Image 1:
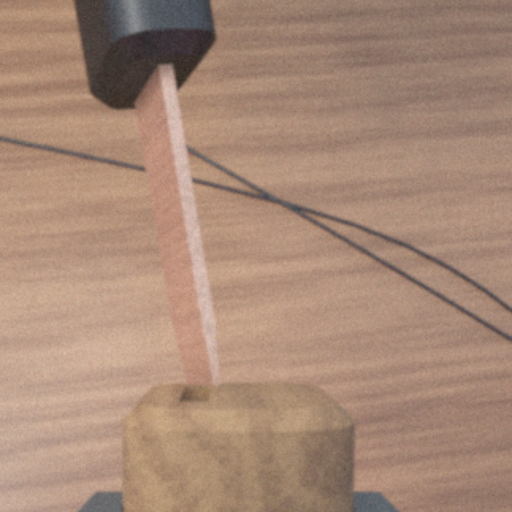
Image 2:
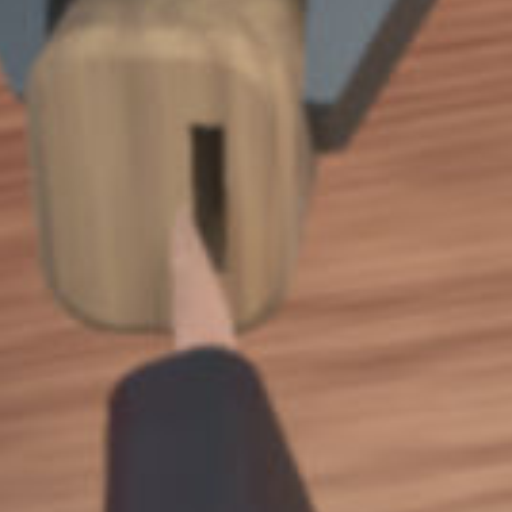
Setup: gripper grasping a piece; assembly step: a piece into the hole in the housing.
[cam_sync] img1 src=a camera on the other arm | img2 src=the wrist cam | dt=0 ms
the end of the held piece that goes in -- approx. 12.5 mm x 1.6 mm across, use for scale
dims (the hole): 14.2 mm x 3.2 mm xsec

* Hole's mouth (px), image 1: (195, 394)
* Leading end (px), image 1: (202, 384)
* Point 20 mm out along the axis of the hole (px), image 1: (195, 220)
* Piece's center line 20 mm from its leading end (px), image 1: (175, 223)
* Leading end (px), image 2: (202, 257)
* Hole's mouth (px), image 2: (209, 200)
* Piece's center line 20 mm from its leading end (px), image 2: (209, 359)
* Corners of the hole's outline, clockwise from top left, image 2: (189, 123), (224, 124), (228, 273), (194, 272)
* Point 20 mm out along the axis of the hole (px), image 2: (177, 294)
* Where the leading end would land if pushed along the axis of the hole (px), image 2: (203, 254)
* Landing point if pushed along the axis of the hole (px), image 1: (202, 388)
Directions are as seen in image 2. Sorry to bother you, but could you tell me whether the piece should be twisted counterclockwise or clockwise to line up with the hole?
Clockwise
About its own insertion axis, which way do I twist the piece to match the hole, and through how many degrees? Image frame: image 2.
Clockwise, through 19 degrees.
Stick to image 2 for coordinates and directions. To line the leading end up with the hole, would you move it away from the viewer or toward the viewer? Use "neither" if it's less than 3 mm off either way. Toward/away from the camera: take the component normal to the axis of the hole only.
Toward
